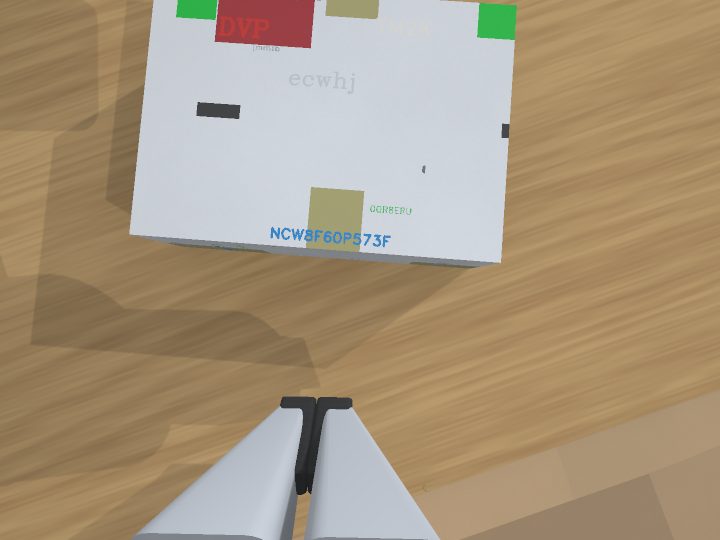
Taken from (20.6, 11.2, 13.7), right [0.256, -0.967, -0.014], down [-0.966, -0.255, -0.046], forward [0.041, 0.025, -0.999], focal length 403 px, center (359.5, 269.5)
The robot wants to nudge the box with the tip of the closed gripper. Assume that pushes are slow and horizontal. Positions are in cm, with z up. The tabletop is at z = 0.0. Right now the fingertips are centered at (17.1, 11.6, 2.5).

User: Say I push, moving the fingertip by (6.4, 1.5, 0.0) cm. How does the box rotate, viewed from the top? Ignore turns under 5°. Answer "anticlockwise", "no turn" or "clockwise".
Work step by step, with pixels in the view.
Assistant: The push goes from (317, 407) to (325, 171).
In the view, it goes mostly up.
The center of mass is at (329, 140). Projected to the push's height, it's at (326, 128).
The push's line passes through the center of mass.
Pushing up, through the center of mass, slides it with almost no turn.
Answer: no turn
